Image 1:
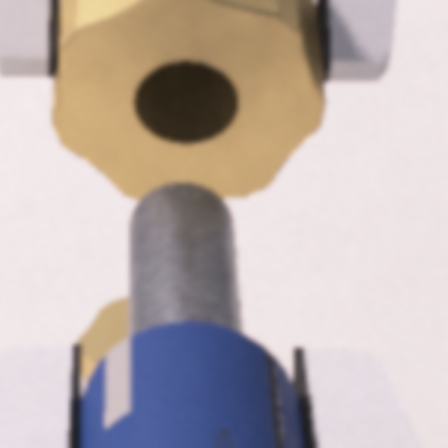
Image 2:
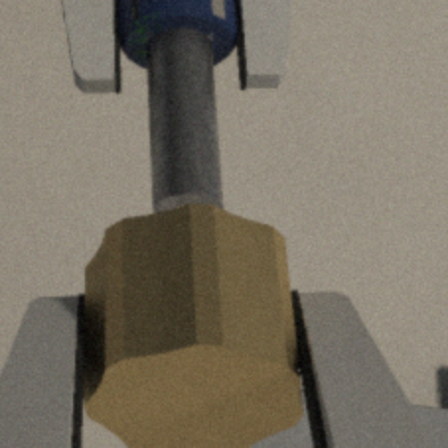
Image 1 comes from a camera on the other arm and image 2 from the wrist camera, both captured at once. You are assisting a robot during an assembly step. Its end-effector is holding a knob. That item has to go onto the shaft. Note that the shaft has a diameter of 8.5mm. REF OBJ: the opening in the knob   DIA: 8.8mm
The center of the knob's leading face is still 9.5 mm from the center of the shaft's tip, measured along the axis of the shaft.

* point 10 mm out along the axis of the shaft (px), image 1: (178,164)
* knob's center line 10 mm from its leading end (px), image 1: (184,30)
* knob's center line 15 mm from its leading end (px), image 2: (194,385)
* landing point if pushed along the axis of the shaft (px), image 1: (189,161)
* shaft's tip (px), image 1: (181,228)
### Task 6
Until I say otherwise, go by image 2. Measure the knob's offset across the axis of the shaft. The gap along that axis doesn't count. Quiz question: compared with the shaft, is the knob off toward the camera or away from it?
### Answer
Toward it
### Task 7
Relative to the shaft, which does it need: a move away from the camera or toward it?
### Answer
away
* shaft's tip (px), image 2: (188,210)
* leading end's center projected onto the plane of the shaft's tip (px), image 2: (184,186)
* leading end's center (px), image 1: (186,102)
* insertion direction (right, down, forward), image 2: [-0.01, -0.80, 0.61]
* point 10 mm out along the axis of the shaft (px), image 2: (192,289)
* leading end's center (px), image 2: (188,263)
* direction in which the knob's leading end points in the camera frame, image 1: [-0.04, 0.49, -0.87]
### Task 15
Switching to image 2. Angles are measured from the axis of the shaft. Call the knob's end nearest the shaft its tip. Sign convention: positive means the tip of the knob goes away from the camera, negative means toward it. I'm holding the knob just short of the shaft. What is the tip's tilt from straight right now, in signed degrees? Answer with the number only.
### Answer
9
